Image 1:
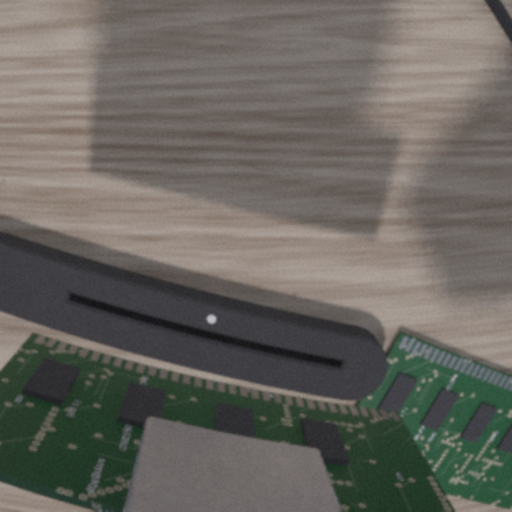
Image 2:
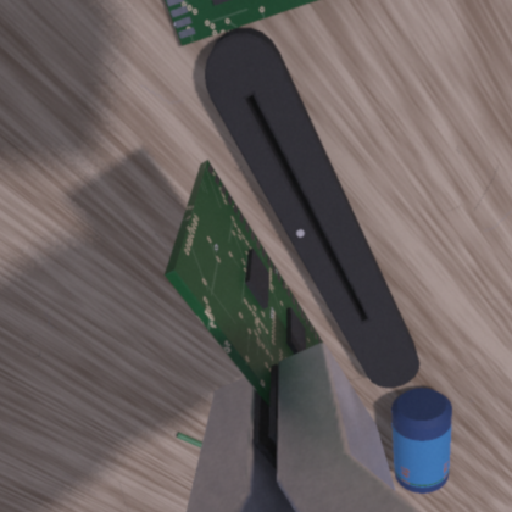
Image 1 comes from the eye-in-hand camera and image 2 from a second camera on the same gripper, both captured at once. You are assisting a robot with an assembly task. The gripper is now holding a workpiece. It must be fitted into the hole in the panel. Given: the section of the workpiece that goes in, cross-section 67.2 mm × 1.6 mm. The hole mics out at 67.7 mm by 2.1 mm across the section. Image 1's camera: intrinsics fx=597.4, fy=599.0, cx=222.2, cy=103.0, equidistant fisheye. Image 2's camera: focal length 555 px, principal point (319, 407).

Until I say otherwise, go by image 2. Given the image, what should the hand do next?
Shift the workpiece 5.8 mm to the right and 1.0 mm toward the viewer. Then push it straight in.
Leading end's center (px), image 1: (217, 384)
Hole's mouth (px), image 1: (206, 335)
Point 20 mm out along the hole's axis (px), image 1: (204, 371)
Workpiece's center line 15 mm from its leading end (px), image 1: (217, 427)
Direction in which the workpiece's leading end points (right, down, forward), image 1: [0.00, 0.01, 1.00]
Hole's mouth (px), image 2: (315, 225)
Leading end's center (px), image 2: (295, 303)
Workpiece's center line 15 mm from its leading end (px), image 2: (296, 344)
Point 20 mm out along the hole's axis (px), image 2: (318, 261)
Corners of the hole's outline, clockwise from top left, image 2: (246, 103), (254, 98), (367, 317), (361, 320)
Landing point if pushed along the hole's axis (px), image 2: (293, 230)
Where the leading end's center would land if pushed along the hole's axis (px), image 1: (219, 315)
